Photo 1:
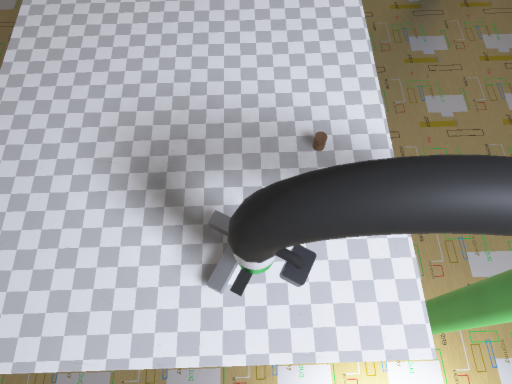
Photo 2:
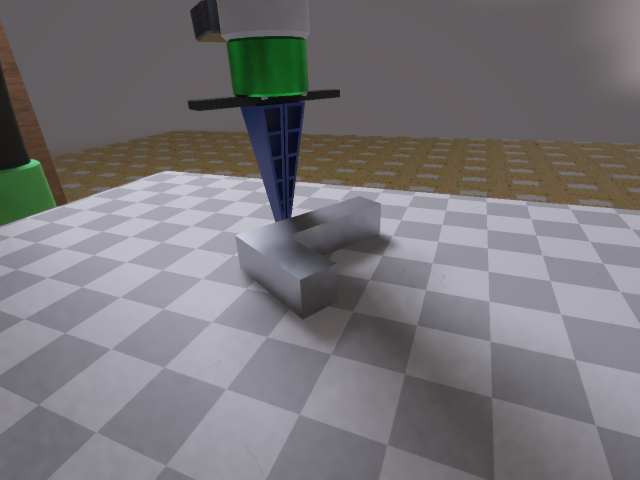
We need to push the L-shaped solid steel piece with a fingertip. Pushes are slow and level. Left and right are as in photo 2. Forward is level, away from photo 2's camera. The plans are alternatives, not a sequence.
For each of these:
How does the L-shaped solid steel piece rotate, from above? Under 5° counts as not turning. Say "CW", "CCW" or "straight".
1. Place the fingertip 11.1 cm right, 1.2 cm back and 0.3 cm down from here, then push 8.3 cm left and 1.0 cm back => CCW
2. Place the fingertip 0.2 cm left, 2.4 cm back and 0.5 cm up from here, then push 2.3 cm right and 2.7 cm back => straight
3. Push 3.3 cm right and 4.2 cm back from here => CW
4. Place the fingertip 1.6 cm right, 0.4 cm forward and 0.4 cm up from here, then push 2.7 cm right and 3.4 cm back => CW
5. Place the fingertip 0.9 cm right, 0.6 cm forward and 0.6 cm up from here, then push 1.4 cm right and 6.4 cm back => straight
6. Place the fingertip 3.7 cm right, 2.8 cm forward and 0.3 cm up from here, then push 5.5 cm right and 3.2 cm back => CW
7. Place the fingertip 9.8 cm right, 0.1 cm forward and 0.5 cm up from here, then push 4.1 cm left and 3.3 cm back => straight
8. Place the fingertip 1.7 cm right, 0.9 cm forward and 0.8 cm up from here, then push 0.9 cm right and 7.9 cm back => straight
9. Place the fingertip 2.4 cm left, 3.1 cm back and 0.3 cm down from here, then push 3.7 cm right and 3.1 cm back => CCW
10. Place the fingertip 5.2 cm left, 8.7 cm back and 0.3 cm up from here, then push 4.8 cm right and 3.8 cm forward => CW
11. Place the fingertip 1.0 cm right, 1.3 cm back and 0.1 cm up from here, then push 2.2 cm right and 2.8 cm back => CW
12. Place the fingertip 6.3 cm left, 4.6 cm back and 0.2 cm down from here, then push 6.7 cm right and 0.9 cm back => CCW
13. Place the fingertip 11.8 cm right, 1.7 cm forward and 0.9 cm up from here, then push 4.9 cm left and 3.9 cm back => straight
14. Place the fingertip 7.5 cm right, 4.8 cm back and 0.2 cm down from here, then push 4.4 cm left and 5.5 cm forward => CCW
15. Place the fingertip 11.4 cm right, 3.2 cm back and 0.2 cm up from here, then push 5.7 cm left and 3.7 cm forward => CCW
